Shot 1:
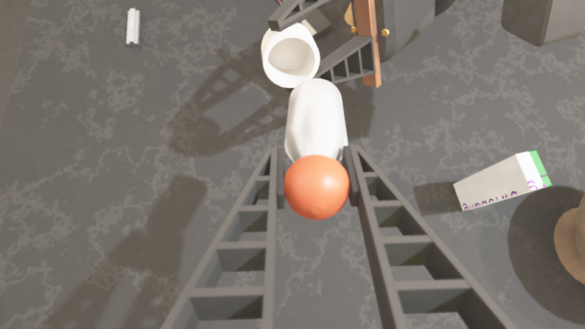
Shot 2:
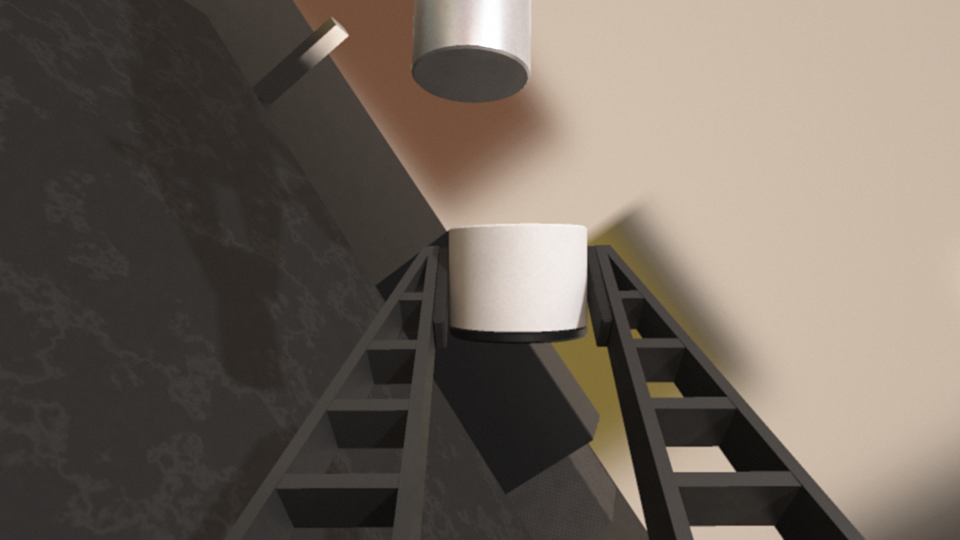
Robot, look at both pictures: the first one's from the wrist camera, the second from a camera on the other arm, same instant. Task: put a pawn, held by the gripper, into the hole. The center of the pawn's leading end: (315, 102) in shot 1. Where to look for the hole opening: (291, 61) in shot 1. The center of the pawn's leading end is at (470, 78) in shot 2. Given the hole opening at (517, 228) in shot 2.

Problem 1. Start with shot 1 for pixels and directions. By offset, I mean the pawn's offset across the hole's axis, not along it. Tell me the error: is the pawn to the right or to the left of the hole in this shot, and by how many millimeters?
To the right, 5 millimeters
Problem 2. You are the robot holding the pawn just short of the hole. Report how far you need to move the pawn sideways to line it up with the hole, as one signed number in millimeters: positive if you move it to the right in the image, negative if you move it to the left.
-5 mm
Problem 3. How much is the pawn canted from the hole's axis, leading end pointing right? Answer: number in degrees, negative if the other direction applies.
9
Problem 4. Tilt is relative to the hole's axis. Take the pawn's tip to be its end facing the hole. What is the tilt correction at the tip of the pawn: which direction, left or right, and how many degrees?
Left, 9°
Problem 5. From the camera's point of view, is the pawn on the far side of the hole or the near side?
The far side
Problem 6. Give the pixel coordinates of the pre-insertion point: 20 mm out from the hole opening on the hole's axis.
(295, 77)
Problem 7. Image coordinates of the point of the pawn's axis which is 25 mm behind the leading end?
(315, 130)
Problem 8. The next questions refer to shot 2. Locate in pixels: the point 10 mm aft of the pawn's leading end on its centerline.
(472, 34)
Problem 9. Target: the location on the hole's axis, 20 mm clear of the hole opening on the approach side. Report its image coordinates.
(516, 139)
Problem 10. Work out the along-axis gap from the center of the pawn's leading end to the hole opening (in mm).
32
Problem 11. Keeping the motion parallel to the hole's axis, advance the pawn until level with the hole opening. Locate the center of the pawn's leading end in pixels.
(472, 226)
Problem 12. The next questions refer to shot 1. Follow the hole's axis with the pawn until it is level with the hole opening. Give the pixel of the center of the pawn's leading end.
(306, 75)
